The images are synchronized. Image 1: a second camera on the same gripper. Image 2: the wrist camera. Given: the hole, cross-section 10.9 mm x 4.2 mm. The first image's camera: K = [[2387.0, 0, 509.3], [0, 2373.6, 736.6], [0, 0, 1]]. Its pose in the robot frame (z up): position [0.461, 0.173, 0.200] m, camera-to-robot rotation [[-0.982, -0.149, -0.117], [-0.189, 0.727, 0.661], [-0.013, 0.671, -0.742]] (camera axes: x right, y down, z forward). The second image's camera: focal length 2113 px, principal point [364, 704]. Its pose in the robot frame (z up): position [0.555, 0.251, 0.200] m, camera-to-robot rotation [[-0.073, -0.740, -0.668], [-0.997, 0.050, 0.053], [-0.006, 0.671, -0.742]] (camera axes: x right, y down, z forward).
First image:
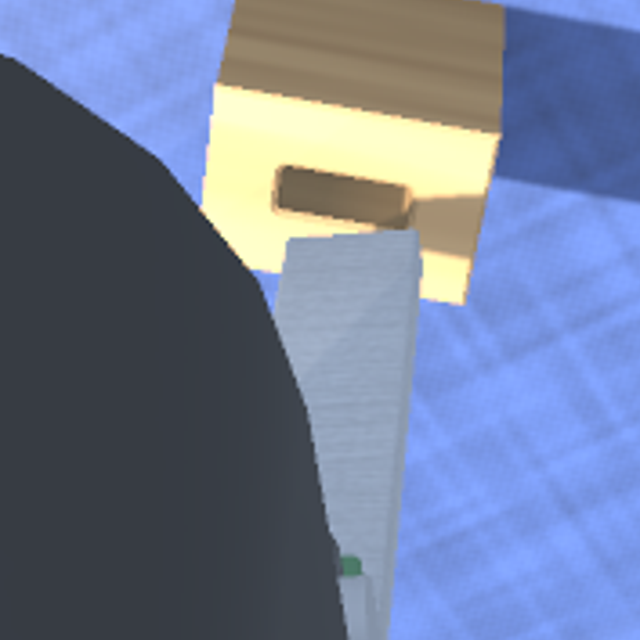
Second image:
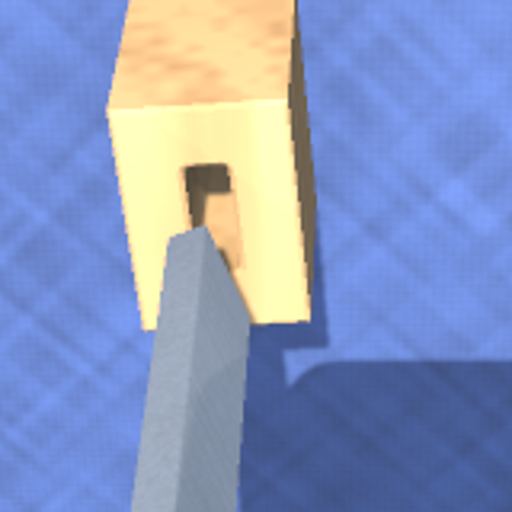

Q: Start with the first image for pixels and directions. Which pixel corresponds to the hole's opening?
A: [344, 201]

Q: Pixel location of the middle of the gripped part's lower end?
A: [354, 254]

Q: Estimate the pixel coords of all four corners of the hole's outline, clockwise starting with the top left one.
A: [281, 167], [414, 190], [406, 234], [275, 211]

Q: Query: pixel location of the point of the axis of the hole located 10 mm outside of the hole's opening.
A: [336, 264]

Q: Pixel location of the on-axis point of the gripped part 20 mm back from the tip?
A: [336, 392]

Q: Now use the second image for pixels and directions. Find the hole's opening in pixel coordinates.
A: [212, 221]

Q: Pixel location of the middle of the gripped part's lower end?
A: [209, 280]

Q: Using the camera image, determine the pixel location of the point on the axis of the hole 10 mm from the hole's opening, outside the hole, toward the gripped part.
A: [205, 278]

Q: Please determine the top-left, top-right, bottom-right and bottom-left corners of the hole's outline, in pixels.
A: [182, 169], [227, 166], [241, 272], [197, 274]

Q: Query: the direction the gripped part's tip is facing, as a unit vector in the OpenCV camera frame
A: [0.00, -0.66, 0.75]

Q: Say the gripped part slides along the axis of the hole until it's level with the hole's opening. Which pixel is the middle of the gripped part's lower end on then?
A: [214, 234]

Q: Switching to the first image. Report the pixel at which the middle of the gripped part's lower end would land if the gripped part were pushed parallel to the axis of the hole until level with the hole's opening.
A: [361, 203]

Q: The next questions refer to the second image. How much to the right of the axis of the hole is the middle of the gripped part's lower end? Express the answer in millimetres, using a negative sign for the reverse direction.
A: 0.4

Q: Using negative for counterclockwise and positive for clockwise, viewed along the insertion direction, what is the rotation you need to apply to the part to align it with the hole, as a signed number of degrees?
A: +16°

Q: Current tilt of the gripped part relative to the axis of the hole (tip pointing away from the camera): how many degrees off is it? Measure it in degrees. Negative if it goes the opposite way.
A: 1

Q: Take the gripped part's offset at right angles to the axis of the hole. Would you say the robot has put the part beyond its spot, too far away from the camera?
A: Yes

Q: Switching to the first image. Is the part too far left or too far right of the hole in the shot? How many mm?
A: Right, 1.4 mm

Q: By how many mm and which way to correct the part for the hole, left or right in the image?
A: 1.4 mm left
